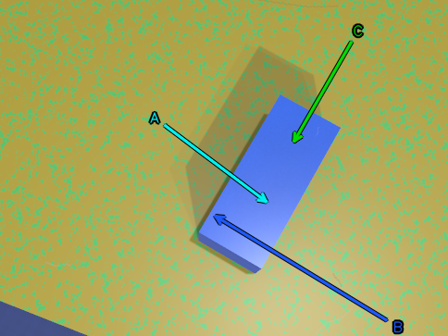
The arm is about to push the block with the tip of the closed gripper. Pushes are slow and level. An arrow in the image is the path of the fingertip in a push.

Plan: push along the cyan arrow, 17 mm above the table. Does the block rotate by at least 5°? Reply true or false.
true
